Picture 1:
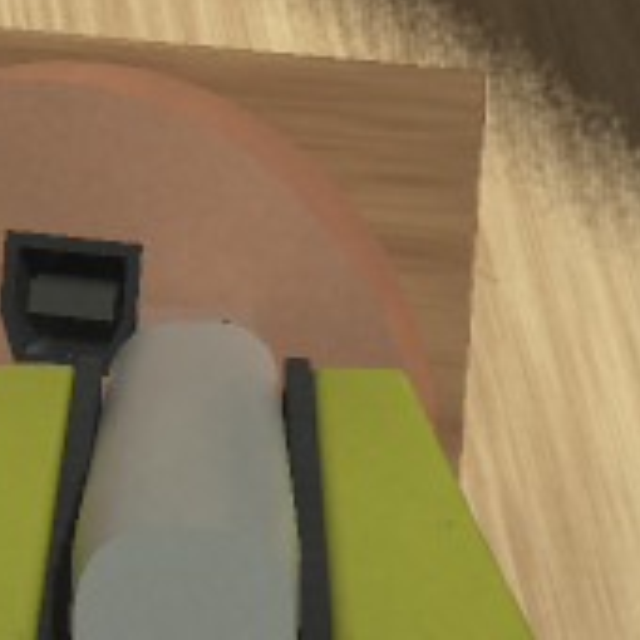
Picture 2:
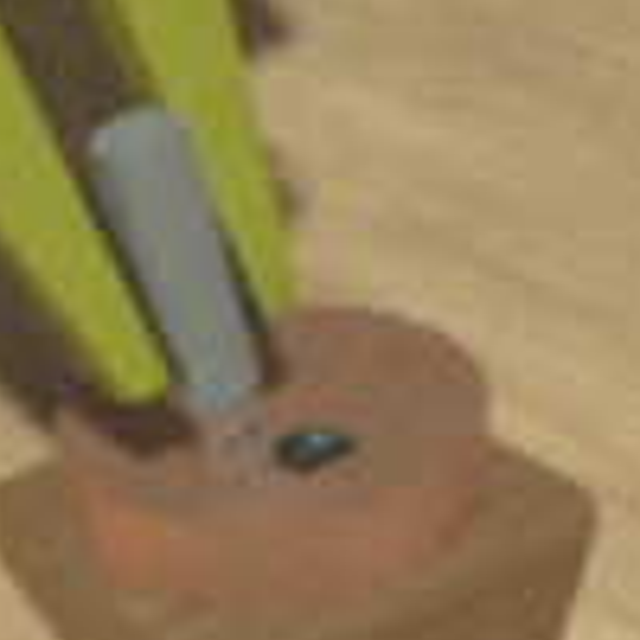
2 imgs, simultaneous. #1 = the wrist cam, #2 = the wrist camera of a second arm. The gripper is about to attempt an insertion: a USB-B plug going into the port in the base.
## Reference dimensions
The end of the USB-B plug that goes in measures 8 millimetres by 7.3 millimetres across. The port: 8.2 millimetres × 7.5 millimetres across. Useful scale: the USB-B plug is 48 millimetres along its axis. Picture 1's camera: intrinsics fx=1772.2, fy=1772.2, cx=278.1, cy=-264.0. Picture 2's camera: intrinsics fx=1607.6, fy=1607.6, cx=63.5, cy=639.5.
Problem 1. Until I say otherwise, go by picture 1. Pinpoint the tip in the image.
(195, 357)
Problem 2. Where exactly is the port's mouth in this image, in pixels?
(68, 303)
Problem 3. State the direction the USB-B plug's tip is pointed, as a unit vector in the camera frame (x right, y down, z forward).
[-0.04, 0.08, 1.00]
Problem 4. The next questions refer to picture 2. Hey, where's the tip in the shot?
(235, 463)
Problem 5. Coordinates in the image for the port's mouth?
(309, 448)
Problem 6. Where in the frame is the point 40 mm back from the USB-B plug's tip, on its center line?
(153, 194)
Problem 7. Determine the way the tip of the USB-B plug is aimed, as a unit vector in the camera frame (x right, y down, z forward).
[0.30, 0.70, 0.64]
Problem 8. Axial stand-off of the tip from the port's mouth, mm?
1 mm
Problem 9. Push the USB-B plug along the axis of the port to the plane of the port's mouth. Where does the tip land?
(236, 468)
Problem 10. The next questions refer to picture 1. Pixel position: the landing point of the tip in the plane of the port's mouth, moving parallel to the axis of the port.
(197, 355)
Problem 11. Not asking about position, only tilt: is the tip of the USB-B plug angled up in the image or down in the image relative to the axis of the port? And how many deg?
0 deg
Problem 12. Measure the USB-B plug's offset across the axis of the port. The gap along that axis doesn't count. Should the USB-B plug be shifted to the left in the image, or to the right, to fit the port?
It should be shifted to the left.
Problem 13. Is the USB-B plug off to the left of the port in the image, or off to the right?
It's off to the right.
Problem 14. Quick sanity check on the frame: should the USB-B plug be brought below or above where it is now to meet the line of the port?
Above
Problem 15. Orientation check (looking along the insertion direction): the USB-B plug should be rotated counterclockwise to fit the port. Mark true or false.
False
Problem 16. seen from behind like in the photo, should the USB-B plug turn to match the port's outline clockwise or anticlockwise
clockwise
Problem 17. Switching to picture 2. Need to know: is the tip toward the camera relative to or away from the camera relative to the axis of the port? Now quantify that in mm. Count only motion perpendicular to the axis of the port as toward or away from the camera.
toward, 3 mm
